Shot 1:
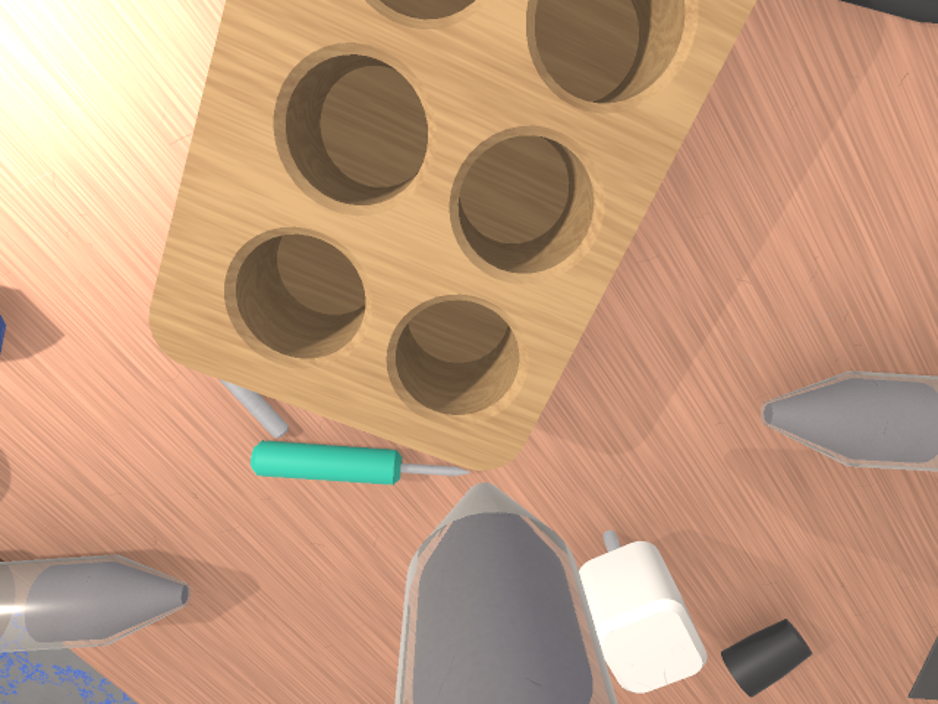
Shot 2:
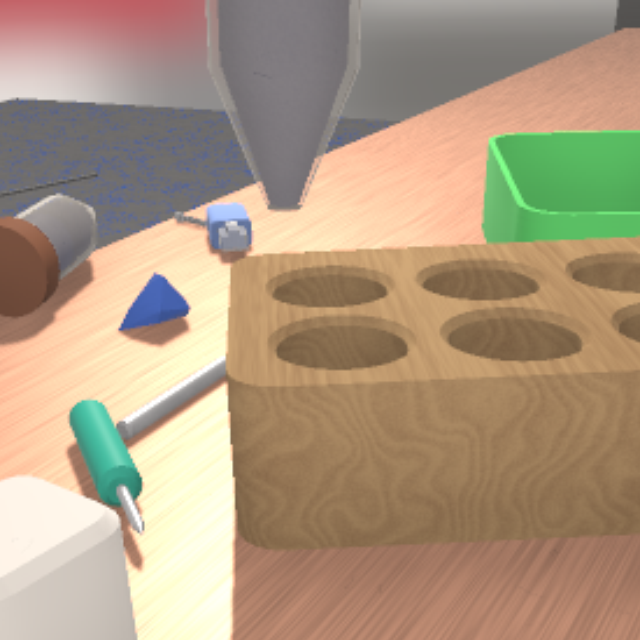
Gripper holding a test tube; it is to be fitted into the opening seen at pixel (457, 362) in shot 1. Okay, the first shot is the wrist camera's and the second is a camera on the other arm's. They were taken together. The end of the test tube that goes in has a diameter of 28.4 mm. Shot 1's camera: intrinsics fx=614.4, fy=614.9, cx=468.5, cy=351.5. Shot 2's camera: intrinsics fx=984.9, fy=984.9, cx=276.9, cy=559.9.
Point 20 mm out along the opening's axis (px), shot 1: (456, 398)
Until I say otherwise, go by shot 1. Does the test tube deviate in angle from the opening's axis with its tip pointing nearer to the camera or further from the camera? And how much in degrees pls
Further, 1°
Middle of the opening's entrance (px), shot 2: (341, 340)
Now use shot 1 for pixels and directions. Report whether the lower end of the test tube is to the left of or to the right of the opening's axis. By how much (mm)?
Right, 5.2 mm
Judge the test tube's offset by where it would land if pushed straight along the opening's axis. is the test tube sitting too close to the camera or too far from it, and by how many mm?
too far from the camera, 16.0 mm
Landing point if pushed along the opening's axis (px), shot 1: (479, 420)
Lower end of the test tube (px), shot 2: (284, 207)
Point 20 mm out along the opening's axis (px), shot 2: (341, 253)
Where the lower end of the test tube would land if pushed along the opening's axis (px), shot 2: (289, 361)
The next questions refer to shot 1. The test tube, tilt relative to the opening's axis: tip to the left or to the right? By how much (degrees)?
Left, 1°
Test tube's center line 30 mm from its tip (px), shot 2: (283, 41)
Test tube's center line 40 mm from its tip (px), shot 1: (499, 656)
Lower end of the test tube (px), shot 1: (483, 497)
